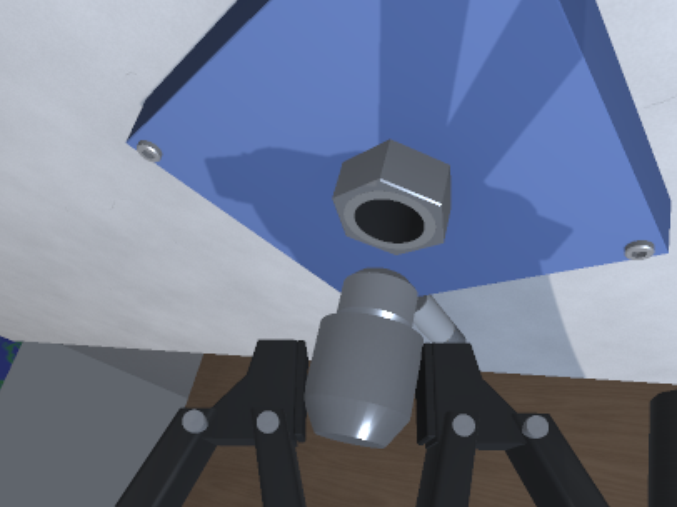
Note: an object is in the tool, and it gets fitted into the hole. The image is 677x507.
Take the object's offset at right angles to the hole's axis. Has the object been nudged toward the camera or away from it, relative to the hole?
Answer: Toward it

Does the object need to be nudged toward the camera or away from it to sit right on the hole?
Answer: Away from it

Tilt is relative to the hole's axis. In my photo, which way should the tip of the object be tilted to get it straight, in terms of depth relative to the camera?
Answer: Away from the camera

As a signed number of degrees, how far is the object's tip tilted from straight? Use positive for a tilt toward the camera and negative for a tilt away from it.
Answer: +2°

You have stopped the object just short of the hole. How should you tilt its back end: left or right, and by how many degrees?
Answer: Left, 2°

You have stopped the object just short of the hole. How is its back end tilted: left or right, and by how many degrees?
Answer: Right, 2°

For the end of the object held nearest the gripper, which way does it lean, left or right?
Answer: right

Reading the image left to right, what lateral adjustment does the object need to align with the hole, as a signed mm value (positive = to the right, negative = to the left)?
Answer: -1.9 mm

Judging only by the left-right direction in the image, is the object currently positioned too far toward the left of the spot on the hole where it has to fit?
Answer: No
